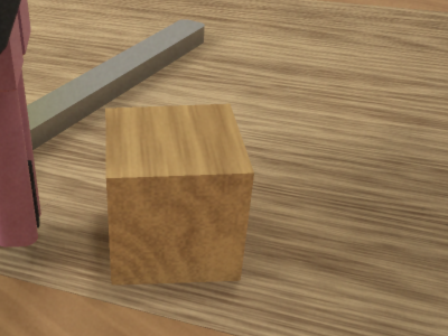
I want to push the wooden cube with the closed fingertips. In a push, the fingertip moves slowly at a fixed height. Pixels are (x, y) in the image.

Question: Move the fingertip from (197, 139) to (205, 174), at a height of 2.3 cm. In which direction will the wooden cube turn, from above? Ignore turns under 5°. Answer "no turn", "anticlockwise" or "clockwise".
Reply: clockwise
